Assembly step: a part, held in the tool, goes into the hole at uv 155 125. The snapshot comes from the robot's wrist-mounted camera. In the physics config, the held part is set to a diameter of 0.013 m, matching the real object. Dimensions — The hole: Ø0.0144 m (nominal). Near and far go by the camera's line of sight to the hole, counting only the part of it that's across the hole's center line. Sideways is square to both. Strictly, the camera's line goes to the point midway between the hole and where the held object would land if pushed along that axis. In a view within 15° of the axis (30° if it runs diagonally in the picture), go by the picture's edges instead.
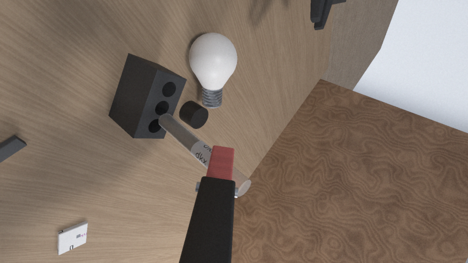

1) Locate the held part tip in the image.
(164,119)
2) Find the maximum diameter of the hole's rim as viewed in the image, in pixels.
16 px
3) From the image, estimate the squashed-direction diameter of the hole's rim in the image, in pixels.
12 px
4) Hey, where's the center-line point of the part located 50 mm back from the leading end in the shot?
(198,148)
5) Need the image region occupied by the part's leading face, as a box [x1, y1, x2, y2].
[158, 113, 170, 125]
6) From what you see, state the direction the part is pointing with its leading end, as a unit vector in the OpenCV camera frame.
[-0.69, -0.47, 0.55]
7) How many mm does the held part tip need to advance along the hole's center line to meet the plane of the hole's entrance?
10.2 mm
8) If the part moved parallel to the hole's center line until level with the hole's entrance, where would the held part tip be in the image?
(157,114)
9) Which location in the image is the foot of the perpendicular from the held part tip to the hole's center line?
(162,131)
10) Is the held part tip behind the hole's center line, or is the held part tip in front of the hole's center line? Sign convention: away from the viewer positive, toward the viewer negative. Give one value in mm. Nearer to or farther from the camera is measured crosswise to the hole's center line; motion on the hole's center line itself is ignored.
-6.7
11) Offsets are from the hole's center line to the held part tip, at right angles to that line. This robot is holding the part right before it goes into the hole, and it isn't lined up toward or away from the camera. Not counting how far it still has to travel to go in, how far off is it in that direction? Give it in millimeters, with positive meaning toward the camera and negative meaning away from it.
+6.7 mm
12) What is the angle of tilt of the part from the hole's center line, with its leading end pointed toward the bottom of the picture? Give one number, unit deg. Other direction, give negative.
-3
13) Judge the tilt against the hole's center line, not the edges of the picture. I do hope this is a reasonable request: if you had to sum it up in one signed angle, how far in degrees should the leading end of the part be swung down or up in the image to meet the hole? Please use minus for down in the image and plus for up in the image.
-3°
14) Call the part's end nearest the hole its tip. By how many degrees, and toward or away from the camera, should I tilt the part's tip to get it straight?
4 degrees, toward the camera.
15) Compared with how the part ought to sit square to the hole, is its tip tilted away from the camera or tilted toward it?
Away from the camera
